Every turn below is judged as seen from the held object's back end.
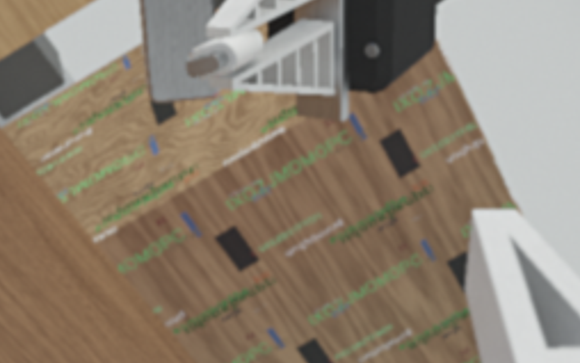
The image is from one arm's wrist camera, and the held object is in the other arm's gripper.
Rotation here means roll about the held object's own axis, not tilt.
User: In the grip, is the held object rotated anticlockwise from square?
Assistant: No
